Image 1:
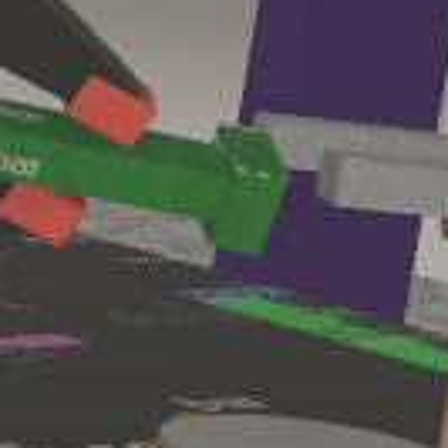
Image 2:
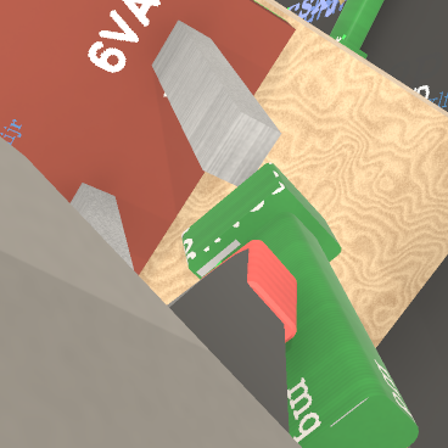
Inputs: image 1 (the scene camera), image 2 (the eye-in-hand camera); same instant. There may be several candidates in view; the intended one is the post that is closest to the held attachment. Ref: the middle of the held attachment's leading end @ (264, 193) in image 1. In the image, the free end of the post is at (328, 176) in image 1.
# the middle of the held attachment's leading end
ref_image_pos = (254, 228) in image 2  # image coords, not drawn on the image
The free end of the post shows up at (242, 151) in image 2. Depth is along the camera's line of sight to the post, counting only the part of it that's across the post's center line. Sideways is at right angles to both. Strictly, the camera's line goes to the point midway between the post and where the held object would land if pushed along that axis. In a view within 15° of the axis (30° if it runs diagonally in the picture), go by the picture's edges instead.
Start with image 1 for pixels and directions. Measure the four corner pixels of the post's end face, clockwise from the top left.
(323, 147), (342, 158), (334, 205), (315, 194)
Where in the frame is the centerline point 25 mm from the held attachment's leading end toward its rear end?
(141, 167)
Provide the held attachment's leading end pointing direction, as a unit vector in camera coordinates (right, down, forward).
[0.88, 0.26, 0.40]
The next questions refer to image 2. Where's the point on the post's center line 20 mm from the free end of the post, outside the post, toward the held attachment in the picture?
(274, 204)
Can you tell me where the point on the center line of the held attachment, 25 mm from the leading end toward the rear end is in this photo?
(286, 306)
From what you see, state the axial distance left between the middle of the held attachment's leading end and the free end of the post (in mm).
9.2
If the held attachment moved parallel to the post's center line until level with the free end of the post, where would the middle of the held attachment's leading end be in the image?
(241, 204)
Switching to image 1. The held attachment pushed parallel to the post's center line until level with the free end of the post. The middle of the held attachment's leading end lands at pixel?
(310, 198)
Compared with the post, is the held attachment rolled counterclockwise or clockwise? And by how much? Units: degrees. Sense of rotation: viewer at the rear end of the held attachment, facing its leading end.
18° clockwise
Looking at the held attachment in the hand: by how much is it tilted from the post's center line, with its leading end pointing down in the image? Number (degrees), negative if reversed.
5
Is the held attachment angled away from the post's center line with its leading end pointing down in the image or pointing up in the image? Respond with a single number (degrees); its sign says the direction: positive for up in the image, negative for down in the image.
-5
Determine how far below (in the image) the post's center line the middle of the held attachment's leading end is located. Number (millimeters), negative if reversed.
4.6
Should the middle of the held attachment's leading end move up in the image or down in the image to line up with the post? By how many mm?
4.6 mm up
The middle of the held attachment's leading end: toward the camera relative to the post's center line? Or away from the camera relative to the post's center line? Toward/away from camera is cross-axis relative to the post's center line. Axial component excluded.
Away
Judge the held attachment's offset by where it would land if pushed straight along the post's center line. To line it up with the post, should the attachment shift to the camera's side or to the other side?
the camera's side
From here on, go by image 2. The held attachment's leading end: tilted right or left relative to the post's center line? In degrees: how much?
3° right
